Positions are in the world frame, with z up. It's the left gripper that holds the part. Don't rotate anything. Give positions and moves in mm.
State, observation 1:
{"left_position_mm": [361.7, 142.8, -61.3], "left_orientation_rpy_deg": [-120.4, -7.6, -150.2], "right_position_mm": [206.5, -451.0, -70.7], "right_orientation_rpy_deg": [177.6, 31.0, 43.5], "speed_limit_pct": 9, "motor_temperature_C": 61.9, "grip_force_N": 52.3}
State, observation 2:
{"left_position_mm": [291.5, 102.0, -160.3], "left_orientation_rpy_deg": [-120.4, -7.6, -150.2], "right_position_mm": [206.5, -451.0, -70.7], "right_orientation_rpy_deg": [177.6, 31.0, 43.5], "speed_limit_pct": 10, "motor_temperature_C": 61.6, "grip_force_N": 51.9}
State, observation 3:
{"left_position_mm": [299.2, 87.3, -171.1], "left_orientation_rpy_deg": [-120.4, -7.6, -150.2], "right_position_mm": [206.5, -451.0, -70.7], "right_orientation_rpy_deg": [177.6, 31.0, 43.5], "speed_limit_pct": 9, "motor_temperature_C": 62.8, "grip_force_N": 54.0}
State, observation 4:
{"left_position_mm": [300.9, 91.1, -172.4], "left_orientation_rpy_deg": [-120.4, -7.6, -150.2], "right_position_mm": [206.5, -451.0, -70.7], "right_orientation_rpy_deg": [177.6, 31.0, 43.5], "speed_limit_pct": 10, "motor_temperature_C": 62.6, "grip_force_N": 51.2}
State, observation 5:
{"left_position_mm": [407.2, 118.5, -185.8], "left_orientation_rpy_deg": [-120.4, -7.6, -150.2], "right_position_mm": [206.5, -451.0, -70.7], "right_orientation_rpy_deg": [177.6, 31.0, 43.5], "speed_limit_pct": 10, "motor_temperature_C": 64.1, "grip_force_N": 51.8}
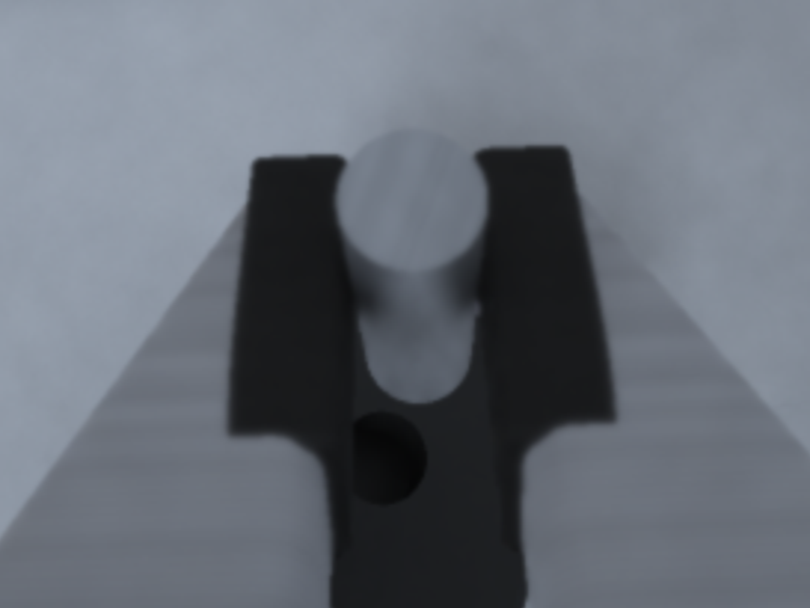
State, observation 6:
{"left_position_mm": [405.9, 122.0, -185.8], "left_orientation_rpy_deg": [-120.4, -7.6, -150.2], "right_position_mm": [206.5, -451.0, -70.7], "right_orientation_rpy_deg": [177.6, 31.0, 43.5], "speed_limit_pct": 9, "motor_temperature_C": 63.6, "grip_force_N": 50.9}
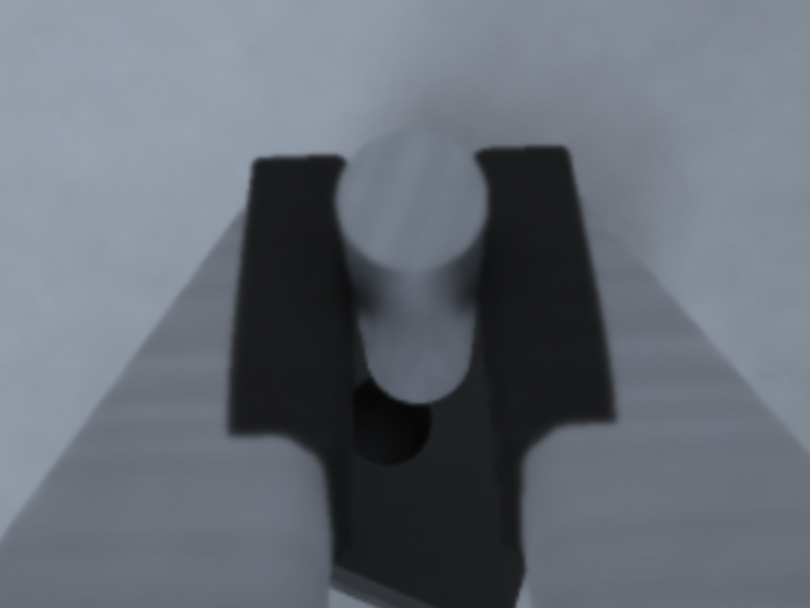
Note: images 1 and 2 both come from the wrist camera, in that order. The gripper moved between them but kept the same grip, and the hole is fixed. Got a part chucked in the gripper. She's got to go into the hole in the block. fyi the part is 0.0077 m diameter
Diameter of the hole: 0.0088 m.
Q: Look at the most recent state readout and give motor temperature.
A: 63.6 C
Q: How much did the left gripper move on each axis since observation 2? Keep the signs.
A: [114.4, 20.0, -25.5]
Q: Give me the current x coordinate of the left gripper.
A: 405.9
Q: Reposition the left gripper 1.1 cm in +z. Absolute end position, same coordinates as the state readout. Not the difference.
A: [405.9, 122.0, -174.8]
